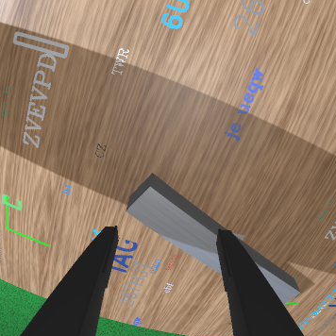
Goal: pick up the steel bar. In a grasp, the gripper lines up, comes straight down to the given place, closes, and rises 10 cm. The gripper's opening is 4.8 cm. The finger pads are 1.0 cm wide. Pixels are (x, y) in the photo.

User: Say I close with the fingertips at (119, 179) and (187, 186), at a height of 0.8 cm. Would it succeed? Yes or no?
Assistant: No
